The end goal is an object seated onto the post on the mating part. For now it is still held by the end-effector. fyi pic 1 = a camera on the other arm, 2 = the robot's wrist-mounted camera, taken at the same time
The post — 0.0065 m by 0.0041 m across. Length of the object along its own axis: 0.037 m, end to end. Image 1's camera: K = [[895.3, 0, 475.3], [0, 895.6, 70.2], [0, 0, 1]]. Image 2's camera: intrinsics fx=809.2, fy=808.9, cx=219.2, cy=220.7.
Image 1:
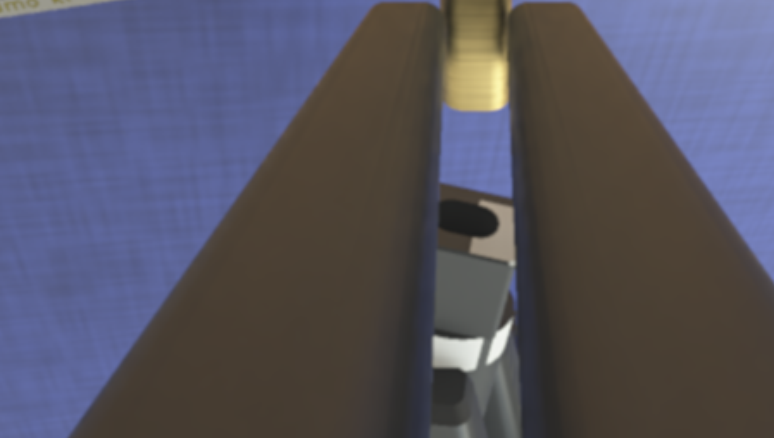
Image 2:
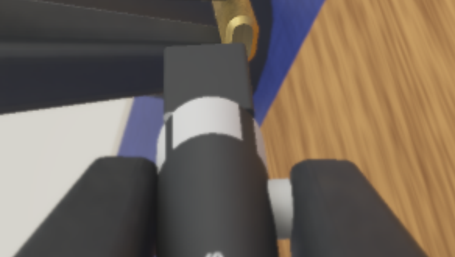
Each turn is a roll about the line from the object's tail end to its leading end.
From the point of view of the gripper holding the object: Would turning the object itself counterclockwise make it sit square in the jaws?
no
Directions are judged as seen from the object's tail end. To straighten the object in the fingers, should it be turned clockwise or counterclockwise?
clockwise
